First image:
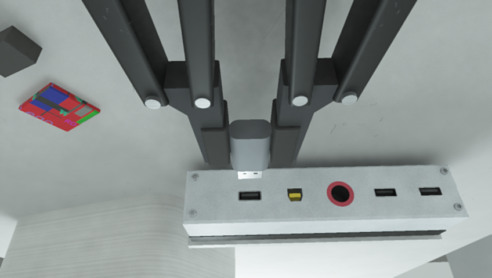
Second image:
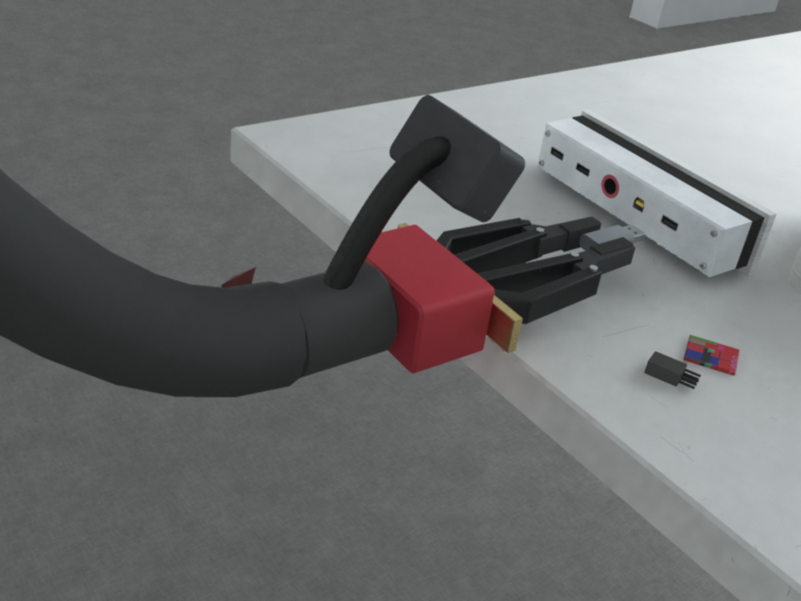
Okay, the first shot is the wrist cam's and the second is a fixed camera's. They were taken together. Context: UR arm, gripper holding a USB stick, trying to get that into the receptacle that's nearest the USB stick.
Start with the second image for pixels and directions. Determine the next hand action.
It's lined up and straight, so push it straight in.
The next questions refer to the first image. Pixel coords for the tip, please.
(249, 174)
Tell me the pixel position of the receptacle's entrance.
(249, 195)
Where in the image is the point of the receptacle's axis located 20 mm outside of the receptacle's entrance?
(249, 181)
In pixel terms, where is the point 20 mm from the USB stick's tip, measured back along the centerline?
(250, 154)
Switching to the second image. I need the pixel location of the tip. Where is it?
(638, 232)
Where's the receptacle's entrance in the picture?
(669, 223)
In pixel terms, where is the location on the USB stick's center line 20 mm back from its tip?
(614, 238)
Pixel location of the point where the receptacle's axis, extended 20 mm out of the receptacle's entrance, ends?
(647, 229)
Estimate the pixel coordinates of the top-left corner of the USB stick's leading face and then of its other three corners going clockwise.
(632, 224), (646, 233), (644, 239), (630, 230)
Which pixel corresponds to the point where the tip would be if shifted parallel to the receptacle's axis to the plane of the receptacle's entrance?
(669, 223)
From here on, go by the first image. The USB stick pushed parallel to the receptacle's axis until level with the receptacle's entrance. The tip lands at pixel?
(249, 195)
